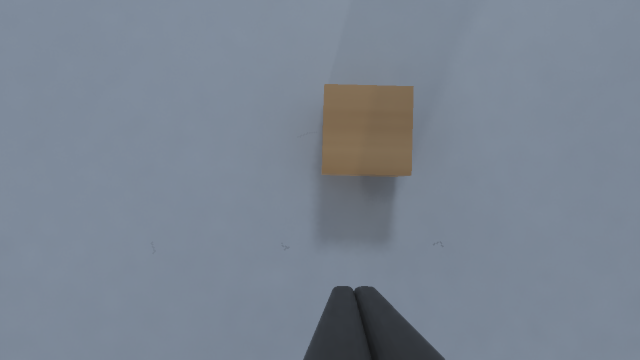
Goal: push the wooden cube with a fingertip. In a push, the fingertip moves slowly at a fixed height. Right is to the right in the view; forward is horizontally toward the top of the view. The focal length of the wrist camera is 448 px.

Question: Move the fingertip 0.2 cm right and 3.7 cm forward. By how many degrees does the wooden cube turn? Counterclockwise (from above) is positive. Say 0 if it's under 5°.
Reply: 0

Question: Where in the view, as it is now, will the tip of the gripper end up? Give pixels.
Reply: [362, 164]

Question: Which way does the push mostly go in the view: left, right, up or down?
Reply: up

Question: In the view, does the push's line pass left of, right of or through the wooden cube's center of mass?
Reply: Through it
